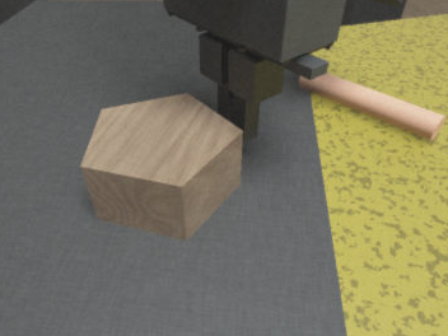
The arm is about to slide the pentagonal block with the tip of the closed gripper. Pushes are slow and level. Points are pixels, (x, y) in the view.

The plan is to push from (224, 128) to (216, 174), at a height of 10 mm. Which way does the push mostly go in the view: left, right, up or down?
down

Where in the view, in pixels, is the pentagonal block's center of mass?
(162, 161)

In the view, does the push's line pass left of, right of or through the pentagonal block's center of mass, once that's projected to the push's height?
Right of it

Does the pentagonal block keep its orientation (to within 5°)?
No
